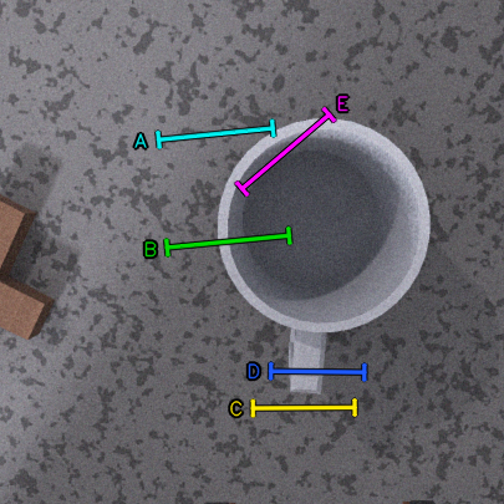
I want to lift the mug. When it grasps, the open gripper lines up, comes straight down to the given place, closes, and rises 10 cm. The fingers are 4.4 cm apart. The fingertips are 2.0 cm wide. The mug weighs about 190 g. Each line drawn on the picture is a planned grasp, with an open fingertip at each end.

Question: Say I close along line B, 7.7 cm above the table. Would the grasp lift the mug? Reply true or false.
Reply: true
